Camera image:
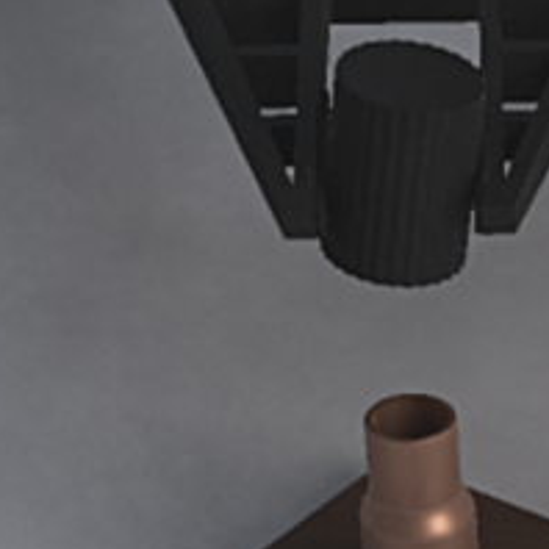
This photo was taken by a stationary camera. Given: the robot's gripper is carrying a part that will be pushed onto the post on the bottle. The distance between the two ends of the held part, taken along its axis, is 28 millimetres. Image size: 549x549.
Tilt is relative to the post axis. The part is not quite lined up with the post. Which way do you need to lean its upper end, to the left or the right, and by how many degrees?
To the left, 9°
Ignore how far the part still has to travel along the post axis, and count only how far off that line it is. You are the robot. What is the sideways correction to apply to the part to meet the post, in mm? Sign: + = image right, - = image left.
+1 mm
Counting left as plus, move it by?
-1 mm
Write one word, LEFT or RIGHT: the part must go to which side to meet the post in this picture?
RIGHT
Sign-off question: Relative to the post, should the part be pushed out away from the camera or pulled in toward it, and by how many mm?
Out away from the camera, 8 mm
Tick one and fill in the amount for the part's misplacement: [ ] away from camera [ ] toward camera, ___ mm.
Toward camera, 8 mm
